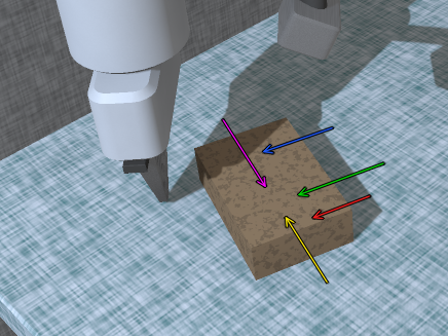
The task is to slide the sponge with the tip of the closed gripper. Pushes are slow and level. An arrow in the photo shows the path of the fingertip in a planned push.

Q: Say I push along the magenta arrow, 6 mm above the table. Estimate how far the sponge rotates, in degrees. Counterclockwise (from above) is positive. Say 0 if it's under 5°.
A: 0
